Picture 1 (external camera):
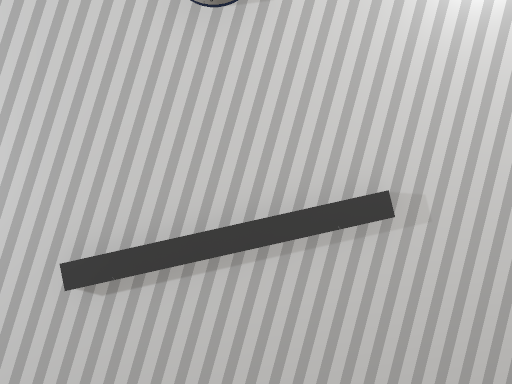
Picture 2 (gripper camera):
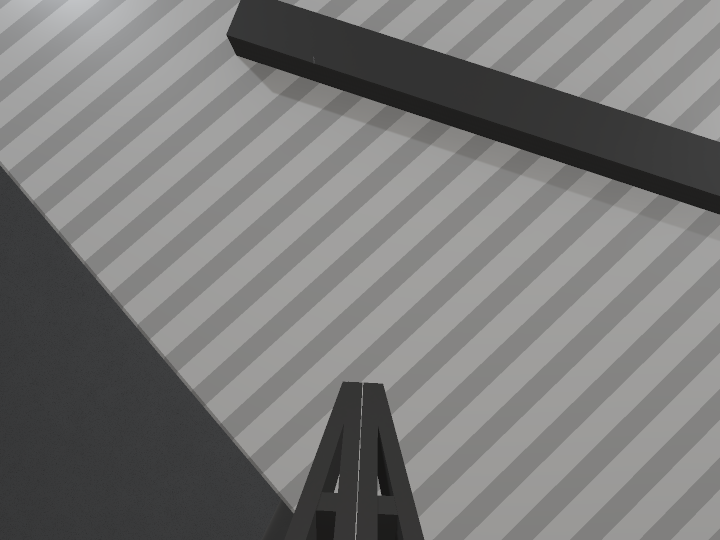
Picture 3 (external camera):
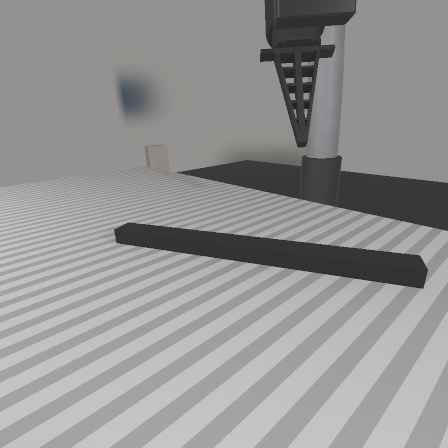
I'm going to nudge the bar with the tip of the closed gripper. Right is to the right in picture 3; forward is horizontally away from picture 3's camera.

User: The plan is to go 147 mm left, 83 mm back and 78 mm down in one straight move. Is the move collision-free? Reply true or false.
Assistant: false
